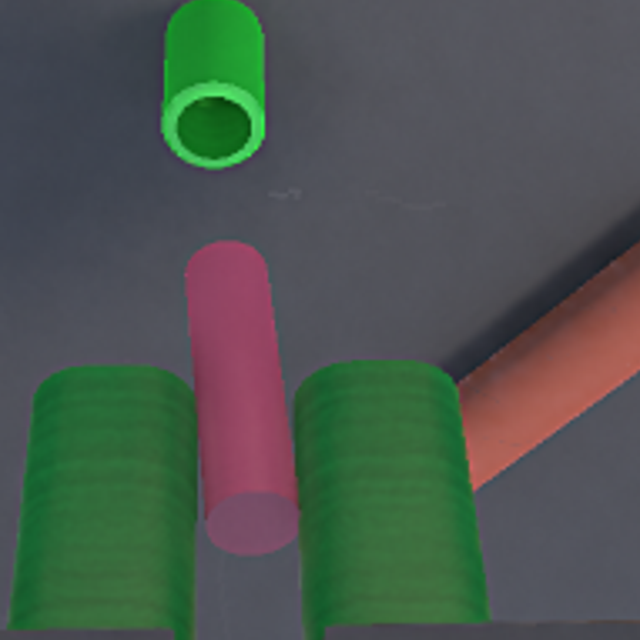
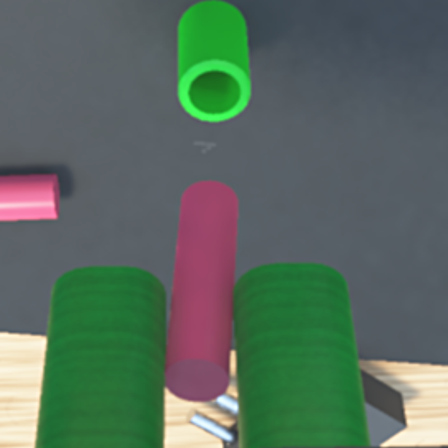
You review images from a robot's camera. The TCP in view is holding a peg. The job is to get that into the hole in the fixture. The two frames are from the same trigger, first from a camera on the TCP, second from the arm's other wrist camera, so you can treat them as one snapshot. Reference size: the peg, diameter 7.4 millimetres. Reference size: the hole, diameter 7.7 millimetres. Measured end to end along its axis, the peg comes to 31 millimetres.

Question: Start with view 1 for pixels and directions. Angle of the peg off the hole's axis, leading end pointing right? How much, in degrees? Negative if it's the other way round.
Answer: -4
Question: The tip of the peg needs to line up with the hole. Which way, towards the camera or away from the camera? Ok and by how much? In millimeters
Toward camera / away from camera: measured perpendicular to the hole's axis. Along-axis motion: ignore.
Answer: 0.7 mm away
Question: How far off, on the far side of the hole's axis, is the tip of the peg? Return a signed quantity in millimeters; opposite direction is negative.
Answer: -0.7
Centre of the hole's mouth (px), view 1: [214, 128]
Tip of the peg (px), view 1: [226, 273]
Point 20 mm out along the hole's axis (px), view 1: [213, 253]
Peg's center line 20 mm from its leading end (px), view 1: [243, 427]
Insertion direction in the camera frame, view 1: [0.00, -0.71, 0.71]
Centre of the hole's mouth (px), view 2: [214, 92]
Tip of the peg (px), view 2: [209, 203]
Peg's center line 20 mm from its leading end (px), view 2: [201, 312]
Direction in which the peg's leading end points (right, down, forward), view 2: [0.06, -0.71, 0.70]
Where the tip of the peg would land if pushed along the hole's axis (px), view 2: [206, 97]
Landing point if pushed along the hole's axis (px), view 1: [225, 122]
